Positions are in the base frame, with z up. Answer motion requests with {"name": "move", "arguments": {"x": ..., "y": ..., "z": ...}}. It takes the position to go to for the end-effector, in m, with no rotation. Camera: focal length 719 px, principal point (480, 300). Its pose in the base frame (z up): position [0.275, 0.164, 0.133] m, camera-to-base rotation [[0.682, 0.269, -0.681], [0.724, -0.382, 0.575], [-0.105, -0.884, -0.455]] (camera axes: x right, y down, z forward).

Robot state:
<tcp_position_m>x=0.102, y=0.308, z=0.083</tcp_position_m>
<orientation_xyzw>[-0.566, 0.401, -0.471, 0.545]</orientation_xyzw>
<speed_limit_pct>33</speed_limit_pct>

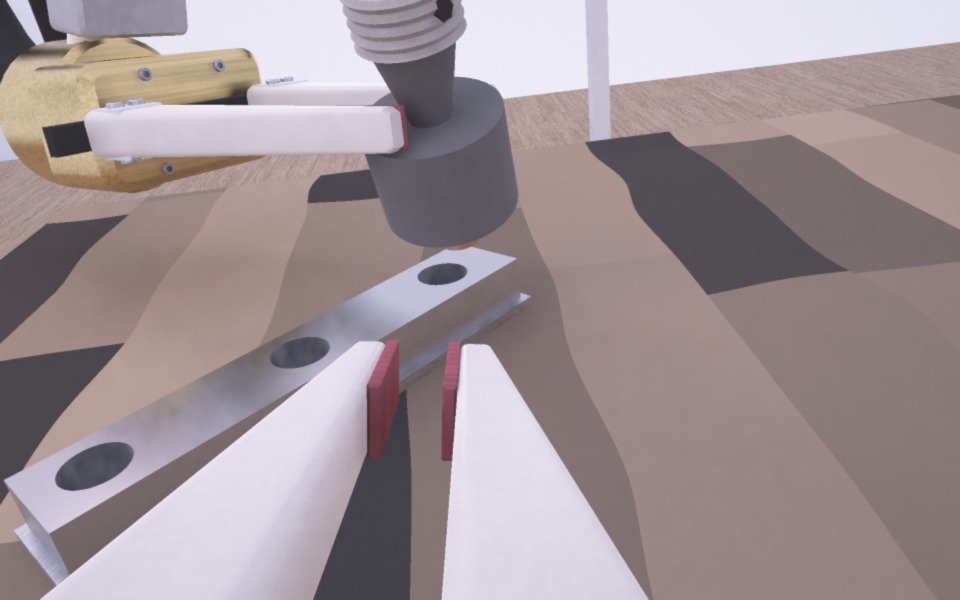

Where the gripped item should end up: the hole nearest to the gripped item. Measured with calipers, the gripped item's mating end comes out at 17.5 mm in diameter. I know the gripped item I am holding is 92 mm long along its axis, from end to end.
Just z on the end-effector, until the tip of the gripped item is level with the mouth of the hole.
{"name": "move", "arguments": {"x": 0.102, "y": 0.308, "z": 0.066}}
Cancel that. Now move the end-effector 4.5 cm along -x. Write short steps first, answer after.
Now at x=0.102, y=0.308, z=0.083
Move by x=-0.045, y=0.000, z=0.000
x: 0.102 - 0.045 = 0.057
y: 0.308 + 0.000 = 0.308
z: 0.083 + 0.000 = 0.083
Answer: {"name": "move", "arguments": {"x": 0.057, "y": 0.308, "z": 0.083}}
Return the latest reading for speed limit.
33%
